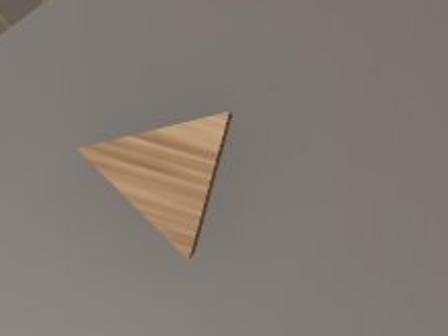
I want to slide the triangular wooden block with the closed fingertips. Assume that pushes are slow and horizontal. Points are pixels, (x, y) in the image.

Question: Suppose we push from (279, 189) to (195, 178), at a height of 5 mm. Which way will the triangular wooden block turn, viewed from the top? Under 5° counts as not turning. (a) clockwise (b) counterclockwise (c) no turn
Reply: c
